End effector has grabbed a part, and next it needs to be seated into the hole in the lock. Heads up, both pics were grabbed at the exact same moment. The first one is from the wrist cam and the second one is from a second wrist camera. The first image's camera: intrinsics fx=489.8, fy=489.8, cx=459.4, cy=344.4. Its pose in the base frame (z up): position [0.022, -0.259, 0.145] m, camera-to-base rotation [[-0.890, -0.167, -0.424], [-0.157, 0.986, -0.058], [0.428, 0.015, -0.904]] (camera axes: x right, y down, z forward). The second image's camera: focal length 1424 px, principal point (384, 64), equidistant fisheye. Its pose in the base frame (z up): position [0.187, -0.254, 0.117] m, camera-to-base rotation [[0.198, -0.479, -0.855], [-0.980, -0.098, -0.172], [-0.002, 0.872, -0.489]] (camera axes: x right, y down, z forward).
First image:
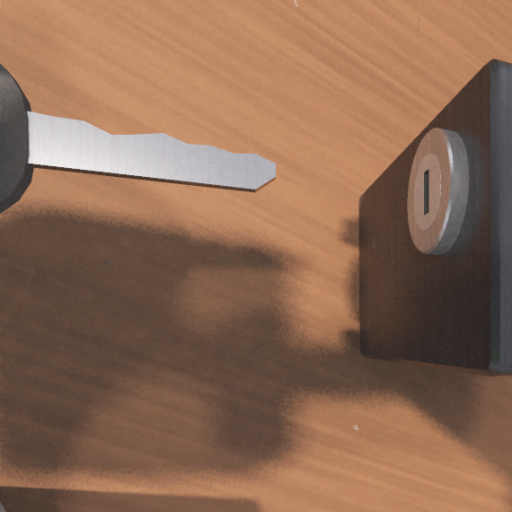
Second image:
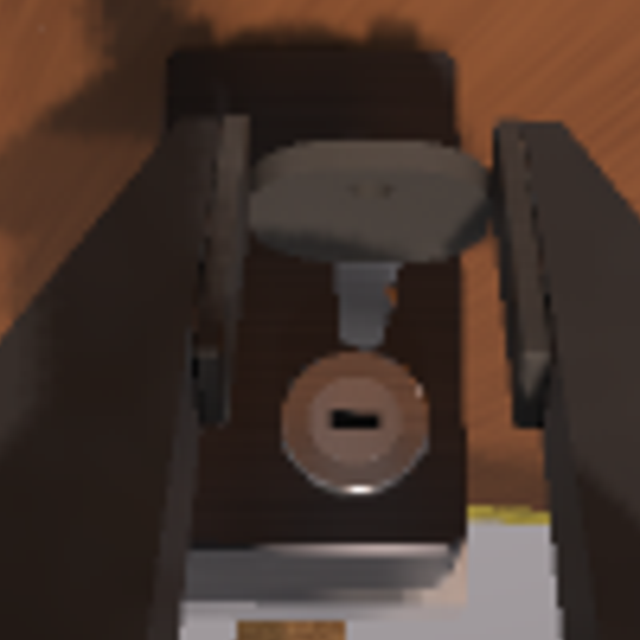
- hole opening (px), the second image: (355, 419)
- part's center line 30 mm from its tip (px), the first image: (36, 140)
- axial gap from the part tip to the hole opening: 24.4 mm
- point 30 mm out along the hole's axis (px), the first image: (237, 167)
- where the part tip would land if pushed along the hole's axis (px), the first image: (418, 190)
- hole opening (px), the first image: (426, 192)
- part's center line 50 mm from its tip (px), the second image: (371, 173)
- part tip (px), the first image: (275, 171)
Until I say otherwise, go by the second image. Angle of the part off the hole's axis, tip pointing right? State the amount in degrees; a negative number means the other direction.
0
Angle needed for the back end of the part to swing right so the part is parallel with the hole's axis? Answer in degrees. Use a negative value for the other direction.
0
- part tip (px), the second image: (366, 340)
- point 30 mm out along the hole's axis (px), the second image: (355, 356)
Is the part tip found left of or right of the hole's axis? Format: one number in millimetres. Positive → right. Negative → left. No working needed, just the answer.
1.3
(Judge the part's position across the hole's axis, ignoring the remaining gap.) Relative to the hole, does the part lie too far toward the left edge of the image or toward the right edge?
It lies too far toward the right edge.
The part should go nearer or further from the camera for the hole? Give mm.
Nearer, 3.9 mm.
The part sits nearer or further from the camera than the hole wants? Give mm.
Further, 3.9 mm.
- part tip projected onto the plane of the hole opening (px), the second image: (365, 393)
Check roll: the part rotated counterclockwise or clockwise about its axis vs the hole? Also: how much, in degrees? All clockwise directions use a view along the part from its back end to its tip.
0 degrees
